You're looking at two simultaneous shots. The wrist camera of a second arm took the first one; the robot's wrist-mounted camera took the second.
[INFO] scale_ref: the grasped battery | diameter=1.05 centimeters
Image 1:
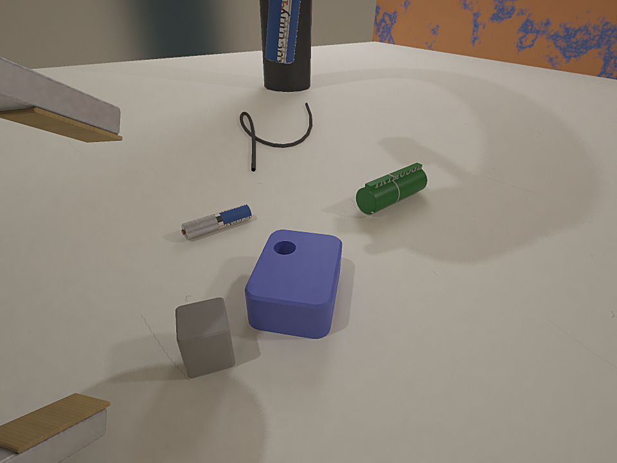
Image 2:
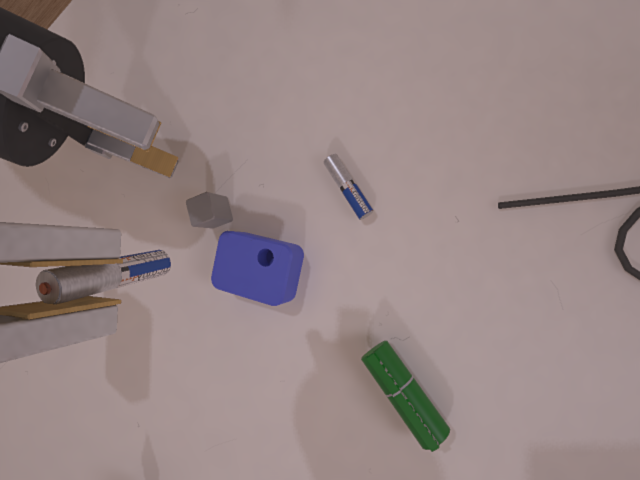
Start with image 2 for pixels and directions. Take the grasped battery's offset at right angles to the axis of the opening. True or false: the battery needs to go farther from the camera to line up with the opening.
False
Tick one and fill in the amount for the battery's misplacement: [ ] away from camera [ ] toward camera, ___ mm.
Away from camera, 1 mm
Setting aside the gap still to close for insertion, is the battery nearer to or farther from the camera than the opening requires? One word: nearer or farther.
farther
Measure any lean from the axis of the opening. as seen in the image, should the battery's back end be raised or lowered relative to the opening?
it should be raised.
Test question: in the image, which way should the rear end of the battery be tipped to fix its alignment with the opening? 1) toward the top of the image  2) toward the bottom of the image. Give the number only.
1
